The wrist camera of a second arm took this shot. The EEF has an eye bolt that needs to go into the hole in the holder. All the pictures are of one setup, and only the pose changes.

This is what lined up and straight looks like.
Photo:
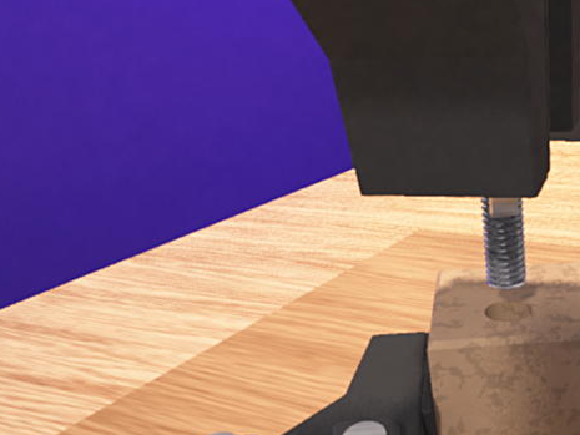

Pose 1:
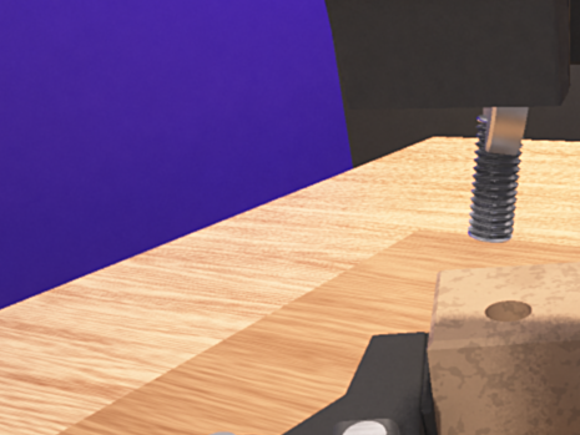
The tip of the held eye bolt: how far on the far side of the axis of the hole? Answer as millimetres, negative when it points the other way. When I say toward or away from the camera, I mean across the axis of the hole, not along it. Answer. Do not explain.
-7
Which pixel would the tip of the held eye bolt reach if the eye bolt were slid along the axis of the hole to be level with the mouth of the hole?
(496,336)
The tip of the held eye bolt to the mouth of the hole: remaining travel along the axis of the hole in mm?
12 mm

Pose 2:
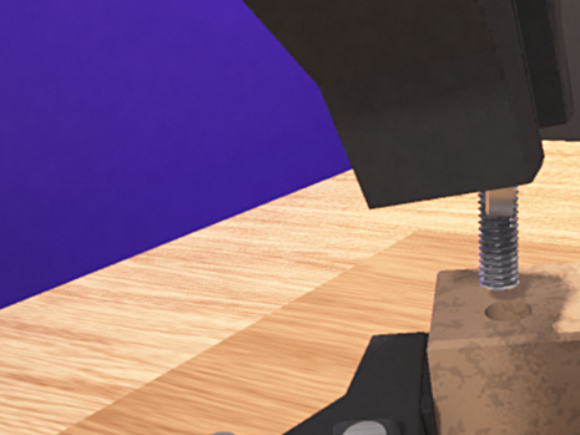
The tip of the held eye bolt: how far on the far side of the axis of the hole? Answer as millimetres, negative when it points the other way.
1
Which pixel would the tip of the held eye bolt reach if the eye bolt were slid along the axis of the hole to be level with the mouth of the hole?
(500,306)
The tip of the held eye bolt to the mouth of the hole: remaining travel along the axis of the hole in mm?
3 mm

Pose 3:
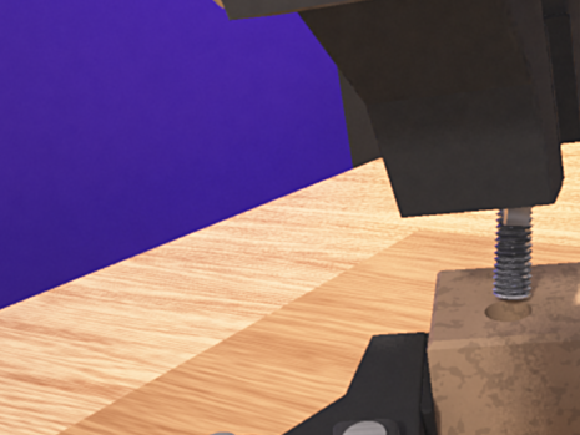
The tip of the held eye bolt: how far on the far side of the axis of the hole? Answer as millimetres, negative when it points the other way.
3
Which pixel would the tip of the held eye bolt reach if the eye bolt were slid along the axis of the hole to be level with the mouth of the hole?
(511,300)
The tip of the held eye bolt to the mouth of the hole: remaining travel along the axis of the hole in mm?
1 mm

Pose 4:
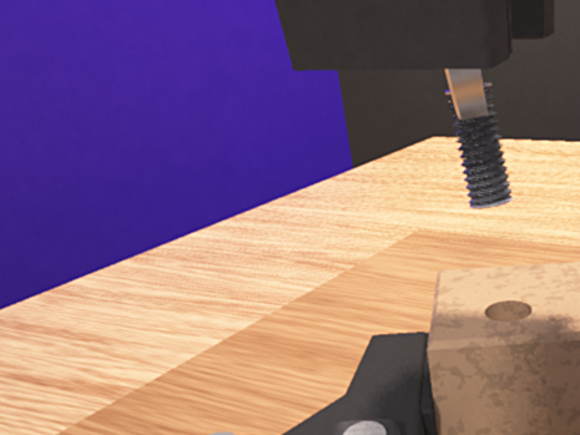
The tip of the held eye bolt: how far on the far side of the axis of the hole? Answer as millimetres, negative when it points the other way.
-4
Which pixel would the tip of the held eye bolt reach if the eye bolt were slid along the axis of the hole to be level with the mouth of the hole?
(499,326)
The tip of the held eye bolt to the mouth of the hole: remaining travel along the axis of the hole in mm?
15 mm

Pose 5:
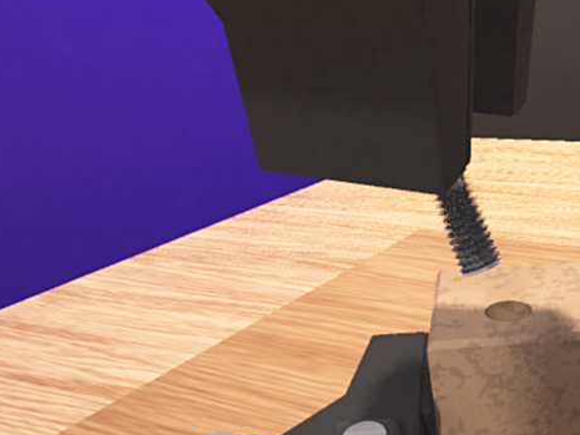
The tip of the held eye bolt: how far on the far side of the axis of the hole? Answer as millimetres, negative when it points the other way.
-6
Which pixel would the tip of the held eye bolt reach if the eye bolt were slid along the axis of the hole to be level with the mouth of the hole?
(487,335)
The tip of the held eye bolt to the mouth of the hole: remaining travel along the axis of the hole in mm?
8 mm

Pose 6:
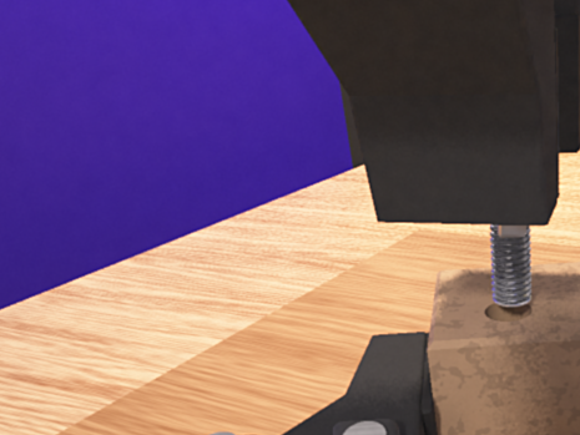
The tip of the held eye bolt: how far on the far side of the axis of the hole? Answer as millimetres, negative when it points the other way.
1
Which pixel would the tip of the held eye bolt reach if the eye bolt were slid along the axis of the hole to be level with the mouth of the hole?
(512,306)
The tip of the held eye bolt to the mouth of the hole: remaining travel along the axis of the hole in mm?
1 mm

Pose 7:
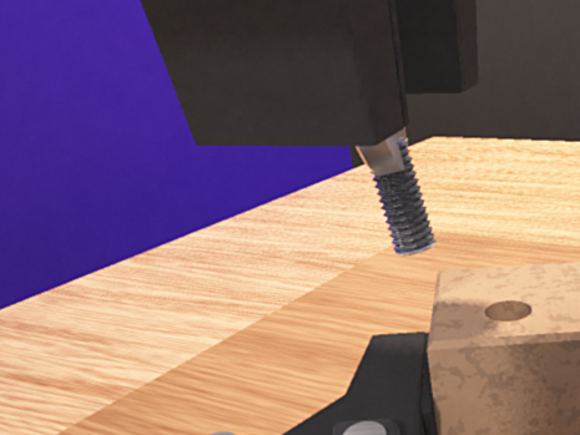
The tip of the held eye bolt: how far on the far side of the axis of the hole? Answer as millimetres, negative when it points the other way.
-1
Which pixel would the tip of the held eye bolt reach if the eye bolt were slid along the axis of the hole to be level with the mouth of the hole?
(425,321)
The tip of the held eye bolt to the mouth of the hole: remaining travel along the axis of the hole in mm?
9 mm
